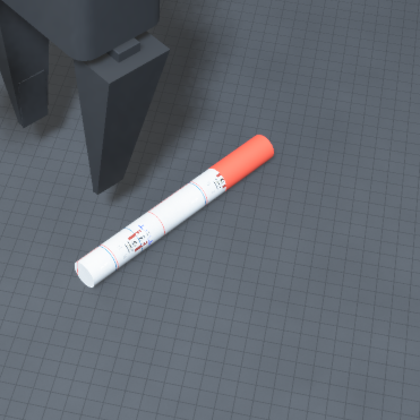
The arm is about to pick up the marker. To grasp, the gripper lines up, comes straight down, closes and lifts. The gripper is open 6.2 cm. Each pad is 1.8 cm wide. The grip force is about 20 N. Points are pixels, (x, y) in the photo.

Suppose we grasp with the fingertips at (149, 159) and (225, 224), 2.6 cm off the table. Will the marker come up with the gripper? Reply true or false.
false
